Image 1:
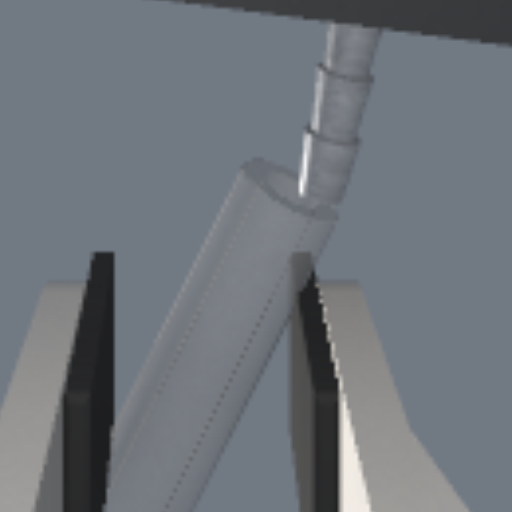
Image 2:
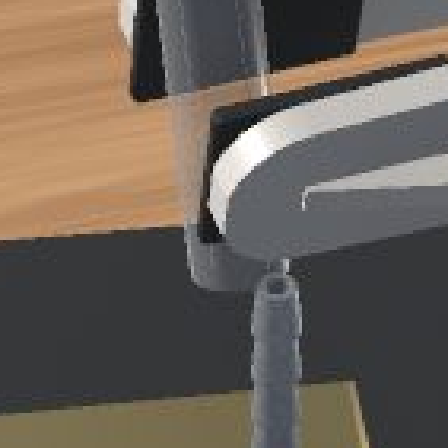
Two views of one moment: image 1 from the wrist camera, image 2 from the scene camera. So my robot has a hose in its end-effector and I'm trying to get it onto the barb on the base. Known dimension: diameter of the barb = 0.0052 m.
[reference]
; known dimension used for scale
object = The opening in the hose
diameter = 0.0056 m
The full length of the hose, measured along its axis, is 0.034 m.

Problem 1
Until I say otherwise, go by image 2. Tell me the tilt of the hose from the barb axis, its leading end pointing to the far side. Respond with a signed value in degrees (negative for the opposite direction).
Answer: -13
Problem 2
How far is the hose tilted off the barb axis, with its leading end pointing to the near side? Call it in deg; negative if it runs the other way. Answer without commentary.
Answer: 13
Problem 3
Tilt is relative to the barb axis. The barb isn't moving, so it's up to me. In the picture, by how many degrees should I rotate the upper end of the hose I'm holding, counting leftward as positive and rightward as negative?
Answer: -6°
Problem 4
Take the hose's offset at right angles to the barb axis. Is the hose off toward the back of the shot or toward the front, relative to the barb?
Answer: Toward the back
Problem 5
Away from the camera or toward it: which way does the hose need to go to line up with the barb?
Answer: toward
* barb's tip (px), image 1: (320, 194)
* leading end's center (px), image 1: (291, 189)
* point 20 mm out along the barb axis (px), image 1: (276, 406)
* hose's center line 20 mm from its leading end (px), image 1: (198, 376)
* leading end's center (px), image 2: (240, 270)
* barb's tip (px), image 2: (277, 286)
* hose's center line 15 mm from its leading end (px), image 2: (224, 134)
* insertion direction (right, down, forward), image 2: [-0.05, 0.85, 0.53]
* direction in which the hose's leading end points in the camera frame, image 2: [0.08, 0.94, 0.33]
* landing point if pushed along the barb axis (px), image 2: (240, 280)
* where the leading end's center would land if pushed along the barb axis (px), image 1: (294, 175)
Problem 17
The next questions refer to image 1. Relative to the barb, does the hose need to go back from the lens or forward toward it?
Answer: Forward toward the lens, 2.6 mm.
